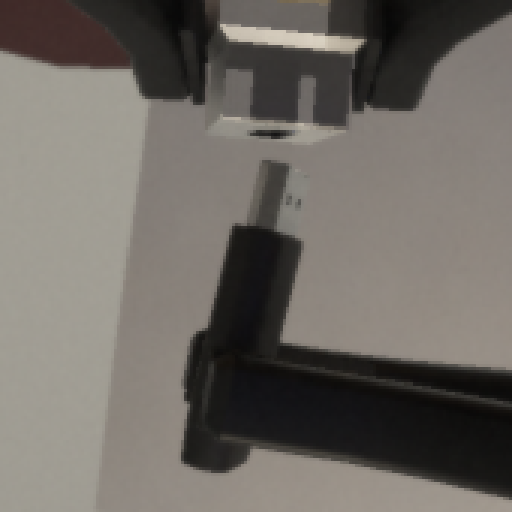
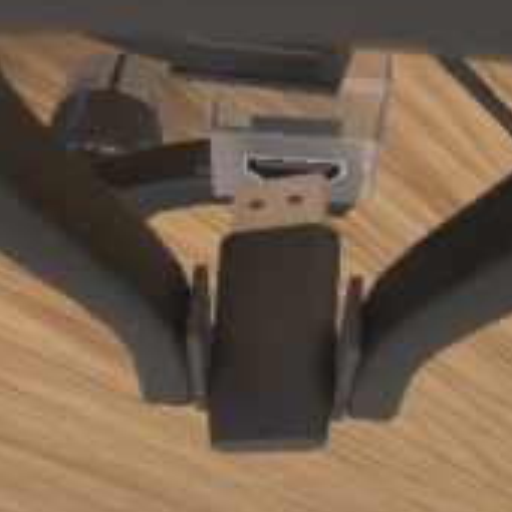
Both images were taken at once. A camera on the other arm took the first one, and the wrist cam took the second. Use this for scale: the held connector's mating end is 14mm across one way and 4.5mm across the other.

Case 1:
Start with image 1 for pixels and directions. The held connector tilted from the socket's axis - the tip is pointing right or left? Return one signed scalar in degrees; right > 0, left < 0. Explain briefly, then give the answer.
Tip at (285, 167)
30 mm back along its center line: (233, 383)
If it were straight, that would be at (267, 388)
The difference has a component of 33.9 px left
At about 7.38 px/mm, that's 33.9 / 7.38 = 4.6 mm
Its back end leans asin(4.6 / 30) = 9° that way, so its tip points right
=> +9
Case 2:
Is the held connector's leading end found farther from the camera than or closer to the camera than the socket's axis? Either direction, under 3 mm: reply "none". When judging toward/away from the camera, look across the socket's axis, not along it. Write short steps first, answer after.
Image 1: tip at (285, 167), socket at (270, 133)
Image 2: tip at (282, 184), socket at (294, 170)
Let g be the gap along the axis, d the offset away from image 1's camera, and s the offset to the right in image 1
s ≈ 2.4 mm
In image 1 it looks 4.4 mm out along the axis: 1.0 g + 0.09 d = 4.4
In image 2 it looks -1.5 mm across the axis (right is positive): 0.99 d - 0.15 s = -1.5
Solving: g = 4.5 mm, d = -1.2 mm
=> none
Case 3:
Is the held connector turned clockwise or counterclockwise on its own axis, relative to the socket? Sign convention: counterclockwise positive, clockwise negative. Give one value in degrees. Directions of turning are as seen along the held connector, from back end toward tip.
+22
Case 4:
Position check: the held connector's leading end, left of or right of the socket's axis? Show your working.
Tip at (285, 167), socket at (270, 133)
Gap along the axis ≈ 4.6 mm
Pushed straight in, it lands at (288, 133)
Its miss has a component of 17.8 px right
Scale that way ≈ 7.38 px/mm
Offset = 17.8 / 7.38 = 2.4 mm
=> Right
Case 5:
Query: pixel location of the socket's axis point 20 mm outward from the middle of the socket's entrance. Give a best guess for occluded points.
(258, 279)
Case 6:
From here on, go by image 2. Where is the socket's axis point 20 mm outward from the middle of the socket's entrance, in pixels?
(287, 277)
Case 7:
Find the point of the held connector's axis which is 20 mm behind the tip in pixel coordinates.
(275, 305)
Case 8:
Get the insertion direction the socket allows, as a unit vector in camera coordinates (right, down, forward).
[0.09, -0.93, 0.35]
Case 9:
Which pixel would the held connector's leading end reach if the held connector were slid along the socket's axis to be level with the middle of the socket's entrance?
(284, 161)
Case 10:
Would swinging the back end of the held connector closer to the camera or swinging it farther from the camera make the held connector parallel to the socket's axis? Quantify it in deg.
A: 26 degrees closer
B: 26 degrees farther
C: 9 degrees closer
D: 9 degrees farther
C
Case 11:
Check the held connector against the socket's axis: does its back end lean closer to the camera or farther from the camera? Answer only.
Farther
